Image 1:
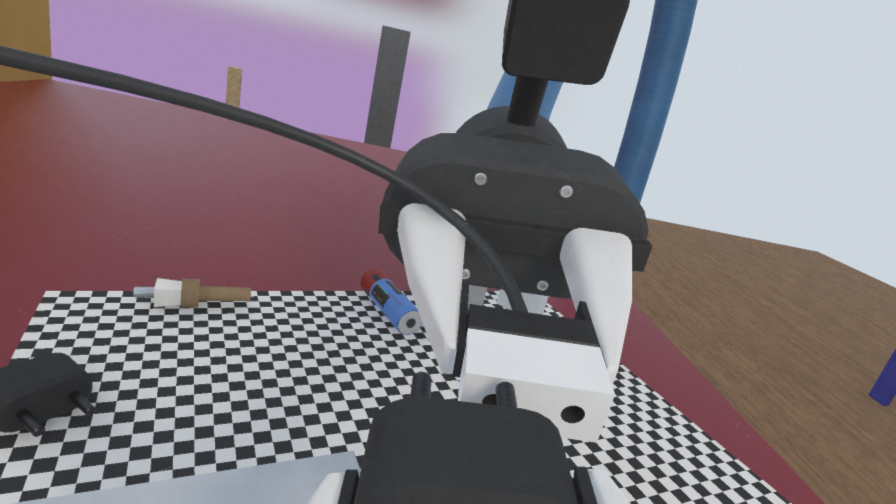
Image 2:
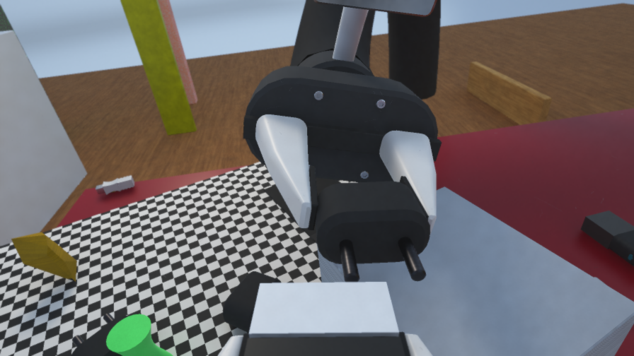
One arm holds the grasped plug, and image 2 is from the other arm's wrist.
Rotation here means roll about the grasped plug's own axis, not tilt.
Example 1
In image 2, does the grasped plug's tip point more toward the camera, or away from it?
toward
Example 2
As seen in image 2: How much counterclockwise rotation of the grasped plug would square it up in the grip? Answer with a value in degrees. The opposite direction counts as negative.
-10
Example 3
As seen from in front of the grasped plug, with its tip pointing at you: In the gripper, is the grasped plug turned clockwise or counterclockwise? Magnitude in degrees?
10° counterclockwise
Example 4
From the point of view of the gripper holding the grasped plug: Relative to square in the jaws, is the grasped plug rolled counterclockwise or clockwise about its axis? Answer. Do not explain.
clockwise
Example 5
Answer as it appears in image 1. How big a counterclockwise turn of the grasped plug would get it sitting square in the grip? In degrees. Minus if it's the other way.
+10
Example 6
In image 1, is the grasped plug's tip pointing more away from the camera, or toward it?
away
